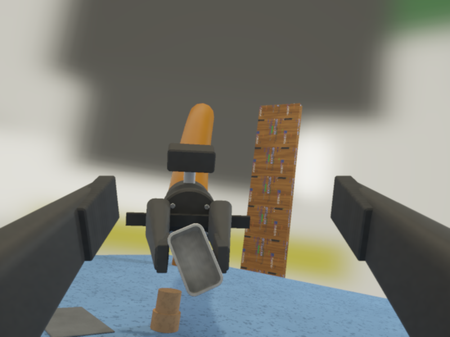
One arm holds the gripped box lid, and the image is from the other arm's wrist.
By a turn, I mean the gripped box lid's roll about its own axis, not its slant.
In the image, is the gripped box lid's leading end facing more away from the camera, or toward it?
toward
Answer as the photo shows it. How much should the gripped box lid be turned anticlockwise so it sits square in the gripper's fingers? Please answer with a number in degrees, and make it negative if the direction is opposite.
-24.0
